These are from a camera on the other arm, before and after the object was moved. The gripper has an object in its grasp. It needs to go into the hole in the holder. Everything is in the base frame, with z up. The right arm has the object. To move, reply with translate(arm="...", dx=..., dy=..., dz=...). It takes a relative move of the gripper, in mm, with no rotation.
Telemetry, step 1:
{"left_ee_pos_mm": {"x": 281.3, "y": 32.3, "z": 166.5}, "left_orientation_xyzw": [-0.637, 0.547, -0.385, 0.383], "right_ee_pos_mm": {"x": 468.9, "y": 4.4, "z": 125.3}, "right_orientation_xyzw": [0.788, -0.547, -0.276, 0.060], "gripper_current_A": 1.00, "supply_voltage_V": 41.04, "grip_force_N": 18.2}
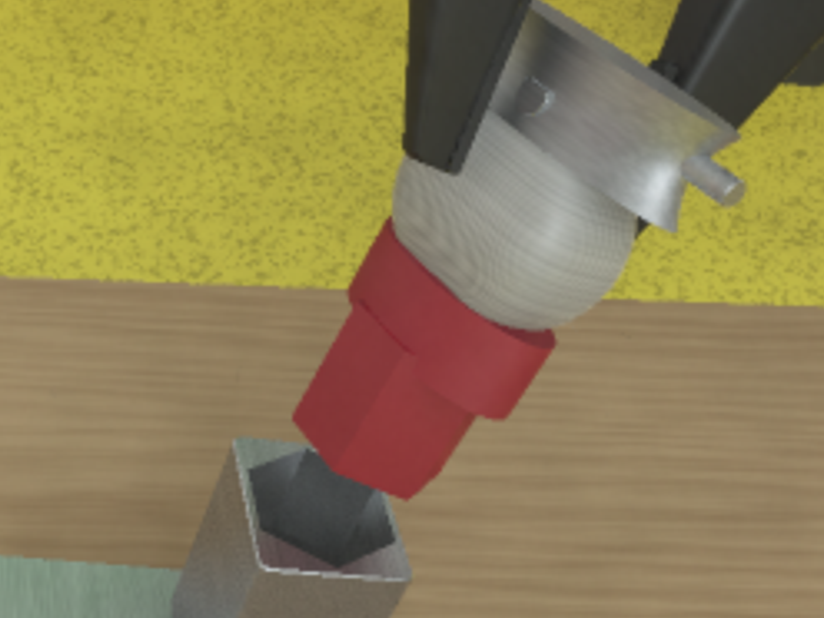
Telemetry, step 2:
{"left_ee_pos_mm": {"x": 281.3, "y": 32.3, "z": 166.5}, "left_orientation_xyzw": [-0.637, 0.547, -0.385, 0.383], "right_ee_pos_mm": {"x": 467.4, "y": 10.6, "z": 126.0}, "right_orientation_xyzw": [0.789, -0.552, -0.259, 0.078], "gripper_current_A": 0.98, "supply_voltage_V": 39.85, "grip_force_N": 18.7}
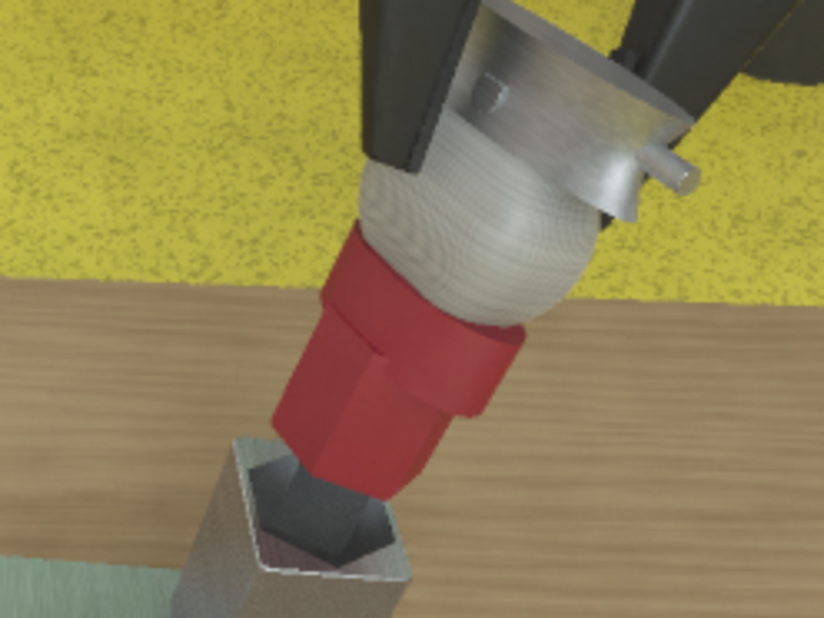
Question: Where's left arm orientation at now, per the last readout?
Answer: [-0.637, 0.547, -0.385, 0.383]
